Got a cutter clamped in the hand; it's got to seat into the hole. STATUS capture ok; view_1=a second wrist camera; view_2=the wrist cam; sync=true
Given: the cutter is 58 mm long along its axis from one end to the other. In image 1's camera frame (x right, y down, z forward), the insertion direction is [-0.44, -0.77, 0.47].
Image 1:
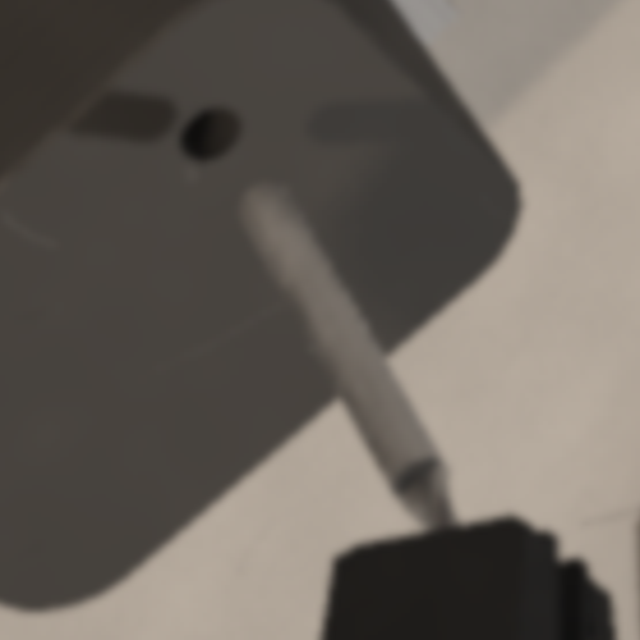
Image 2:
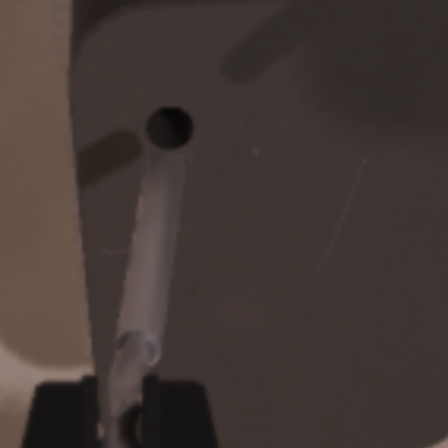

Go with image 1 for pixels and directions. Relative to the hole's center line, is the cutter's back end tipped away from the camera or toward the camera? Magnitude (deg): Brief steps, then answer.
Leading end at (262, 202)
20 mm back along its center line: (382, 413)
If it were straight, that would be at (399, 427)
The difference has a component of 19.9 px toward the camera
At about 10.41 px/mm, that's 19.9 / 10.41 = 1.9 mm
Its back end leans asin(1.9 / 20) = 5° that way, so its leading end points away from the camera
Answer: 5° toward
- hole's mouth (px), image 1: (210, 134)
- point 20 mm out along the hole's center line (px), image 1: (339, 348)
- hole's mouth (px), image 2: (169, 128)
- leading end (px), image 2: (165, 166)
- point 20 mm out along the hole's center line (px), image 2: (175, 255)
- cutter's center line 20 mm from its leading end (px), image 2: (144, 304)
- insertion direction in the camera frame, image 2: [0.00, -0.68, 0.73]
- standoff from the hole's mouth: 7.7 mm
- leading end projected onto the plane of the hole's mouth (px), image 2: (163, 120)
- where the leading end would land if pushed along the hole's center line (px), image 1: (214, 122)
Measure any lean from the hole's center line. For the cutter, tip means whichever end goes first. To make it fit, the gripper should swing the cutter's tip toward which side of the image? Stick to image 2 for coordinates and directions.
Left
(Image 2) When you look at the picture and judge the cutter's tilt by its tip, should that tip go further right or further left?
The tip should go further left.
